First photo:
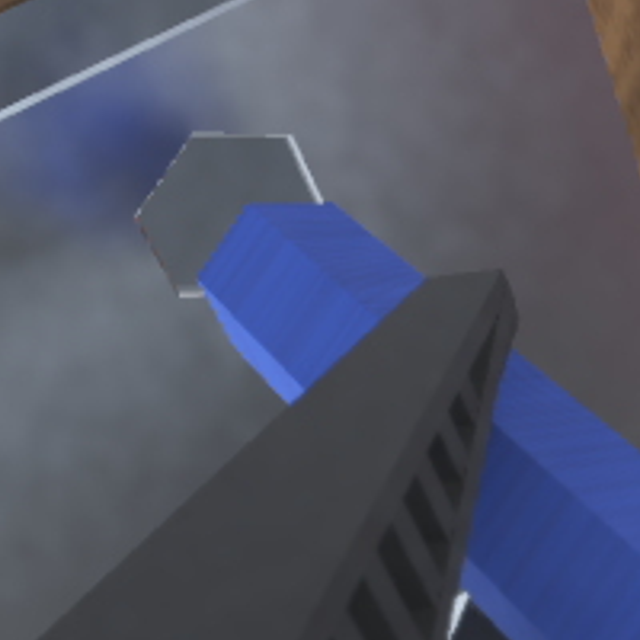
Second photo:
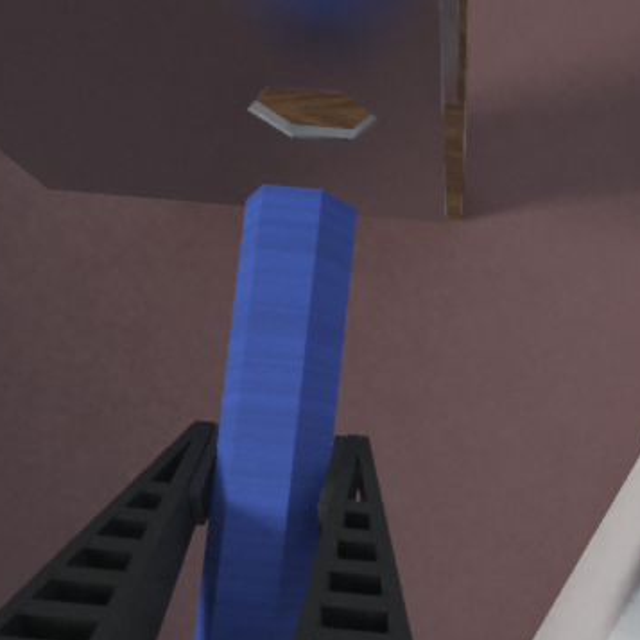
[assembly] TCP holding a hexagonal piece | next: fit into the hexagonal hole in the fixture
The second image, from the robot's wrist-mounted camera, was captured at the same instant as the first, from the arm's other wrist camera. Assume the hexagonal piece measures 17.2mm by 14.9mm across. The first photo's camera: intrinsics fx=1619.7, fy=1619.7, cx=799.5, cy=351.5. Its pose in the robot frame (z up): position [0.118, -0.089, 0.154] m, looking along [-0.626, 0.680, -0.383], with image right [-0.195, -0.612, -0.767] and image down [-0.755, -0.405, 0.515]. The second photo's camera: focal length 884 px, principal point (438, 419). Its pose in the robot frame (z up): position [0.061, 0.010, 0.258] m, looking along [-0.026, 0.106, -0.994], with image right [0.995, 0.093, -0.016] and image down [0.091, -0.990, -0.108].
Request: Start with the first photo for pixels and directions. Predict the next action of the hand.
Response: Shift the hexagonal piece 1.0 mm to the right. Then push it straight in.
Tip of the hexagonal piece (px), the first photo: (282, 273)
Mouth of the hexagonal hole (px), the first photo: (235, 216)
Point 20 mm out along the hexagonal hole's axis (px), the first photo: (312, 287)
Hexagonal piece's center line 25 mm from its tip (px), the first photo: (394, 378)
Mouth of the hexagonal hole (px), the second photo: (313, 115)
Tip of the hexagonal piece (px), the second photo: (301, 204)
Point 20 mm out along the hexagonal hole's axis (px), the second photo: (299, 238)
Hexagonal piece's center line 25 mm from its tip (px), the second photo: (283, 365)
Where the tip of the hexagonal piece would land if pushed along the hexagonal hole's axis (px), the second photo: (312, 112)
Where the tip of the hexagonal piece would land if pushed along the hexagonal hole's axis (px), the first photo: (226, 221)
